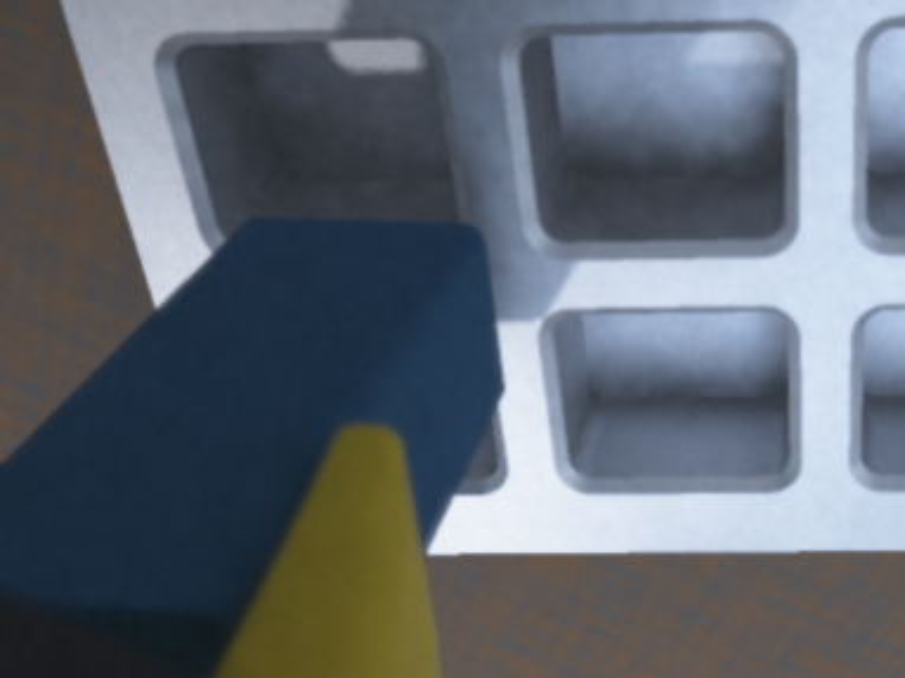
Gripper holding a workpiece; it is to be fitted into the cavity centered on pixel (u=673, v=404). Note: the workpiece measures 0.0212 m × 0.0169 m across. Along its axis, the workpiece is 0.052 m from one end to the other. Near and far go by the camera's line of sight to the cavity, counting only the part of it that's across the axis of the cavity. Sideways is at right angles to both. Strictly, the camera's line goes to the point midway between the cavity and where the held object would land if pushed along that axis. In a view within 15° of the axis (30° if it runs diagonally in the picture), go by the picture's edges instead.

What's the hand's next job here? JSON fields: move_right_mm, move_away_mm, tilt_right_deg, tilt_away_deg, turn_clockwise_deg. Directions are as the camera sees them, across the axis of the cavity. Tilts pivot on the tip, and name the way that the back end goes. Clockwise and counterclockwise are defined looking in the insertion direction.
{"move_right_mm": 27.6, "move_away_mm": 1.7, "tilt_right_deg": 3, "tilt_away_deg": -2, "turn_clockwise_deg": -1}
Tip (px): [376, 313]
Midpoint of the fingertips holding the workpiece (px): [186, 542]
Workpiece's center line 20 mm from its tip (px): [293, 431]
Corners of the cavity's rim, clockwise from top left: [548, 320], [787, 317], [790, 482], [569, 484]
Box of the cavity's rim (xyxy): [548, 317, 790, 484]
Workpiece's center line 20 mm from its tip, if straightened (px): [308, 428]
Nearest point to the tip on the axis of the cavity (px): [668, 439]
